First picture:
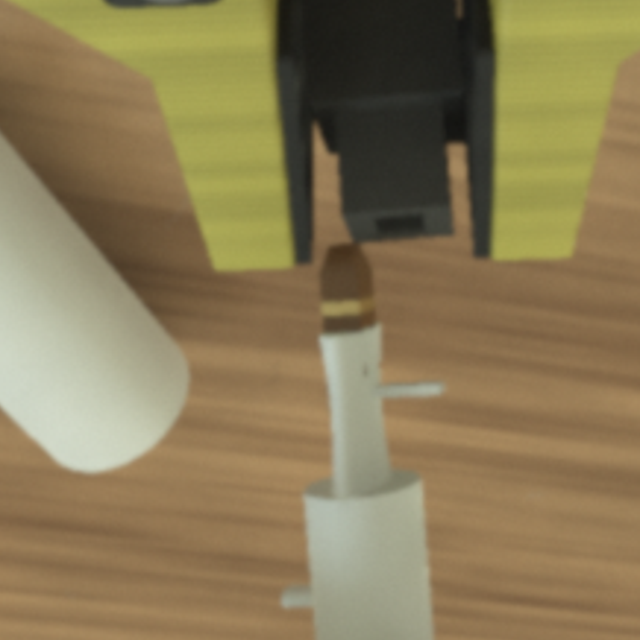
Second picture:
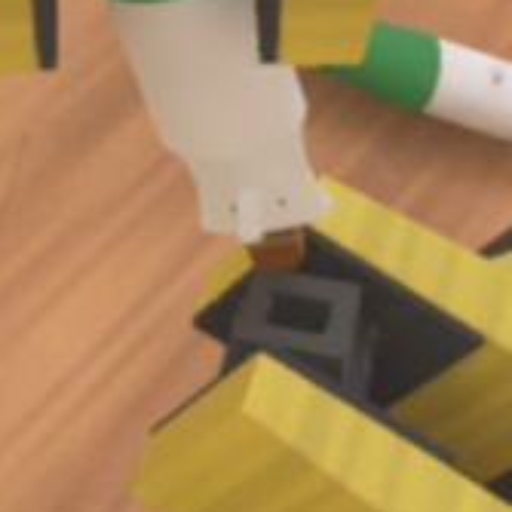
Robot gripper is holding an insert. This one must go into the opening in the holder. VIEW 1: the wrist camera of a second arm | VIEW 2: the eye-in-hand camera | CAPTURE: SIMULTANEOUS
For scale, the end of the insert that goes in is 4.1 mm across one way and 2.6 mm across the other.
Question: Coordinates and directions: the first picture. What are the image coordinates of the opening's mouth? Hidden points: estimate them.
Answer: [399, 225]
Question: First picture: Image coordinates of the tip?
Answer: [343, 243]
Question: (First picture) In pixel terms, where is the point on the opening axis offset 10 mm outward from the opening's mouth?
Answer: [411, 374]
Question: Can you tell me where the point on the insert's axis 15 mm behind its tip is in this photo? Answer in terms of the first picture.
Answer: [361, 463]
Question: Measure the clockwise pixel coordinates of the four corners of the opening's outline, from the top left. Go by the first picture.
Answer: [373, 218], [421, 214], [425, 231], [378, 235]
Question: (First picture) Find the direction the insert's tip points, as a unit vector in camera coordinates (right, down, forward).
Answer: [-0.08, -0.99, -0.08]
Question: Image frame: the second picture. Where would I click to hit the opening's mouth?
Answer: [298, 311]
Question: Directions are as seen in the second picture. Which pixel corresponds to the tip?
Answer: [283, 263]
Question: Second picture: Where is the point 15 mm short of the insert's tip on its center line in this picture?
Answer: [237, 133]
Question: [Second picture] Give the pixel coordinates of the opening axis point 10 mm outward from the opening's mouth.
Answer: [303, 232]
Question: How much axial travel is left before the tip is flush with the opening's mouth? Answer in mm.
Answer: 0 mm
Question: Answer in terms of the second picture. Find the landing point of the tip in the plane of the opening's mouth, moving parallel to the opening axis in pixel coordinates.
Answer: [283, 266]
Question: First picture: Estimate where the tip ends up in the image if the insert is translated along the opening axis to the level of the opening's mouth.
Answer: [343, 237]
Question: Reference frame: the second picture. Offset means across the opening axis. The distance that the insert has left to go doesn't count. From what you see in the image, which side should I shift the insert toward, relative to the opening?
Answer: The right
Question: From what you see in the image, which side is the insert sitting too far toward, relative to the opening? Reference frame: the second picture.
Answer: The left
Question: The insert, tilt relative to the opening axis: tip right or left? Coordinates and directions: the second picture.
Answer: Right
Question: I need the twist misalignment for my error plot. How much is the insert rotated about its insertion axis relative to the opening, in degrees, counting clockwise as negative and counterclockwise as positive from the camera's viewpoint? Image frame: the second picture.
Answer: 11°
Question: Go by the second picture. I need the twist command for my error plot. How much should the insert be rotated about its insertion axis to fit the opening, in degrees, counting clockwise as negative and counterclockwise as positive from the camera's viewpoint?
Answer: -11°
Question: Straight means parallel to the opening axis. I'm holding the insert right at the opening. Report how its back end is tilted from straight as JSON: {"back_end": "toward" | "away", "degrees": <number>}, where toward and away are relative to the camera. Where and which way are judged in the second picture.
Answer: {"back_end": "away", "degrees": 3}
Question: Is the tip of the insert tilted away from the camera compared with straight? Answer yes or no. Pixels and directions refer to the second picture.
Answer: no
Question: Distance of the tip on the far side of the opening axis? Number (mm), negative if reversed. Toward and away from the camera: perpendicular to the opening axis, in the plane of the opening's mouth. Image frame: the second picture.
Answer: 4
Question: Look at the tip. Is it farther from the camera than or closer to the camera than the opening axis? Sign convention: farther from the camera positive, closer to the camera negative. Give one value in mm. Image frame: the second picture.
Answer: 4
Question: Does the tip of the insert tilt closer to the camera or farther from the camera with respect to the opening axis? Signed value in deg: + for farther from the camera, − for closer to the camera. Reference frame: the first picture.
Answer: -15
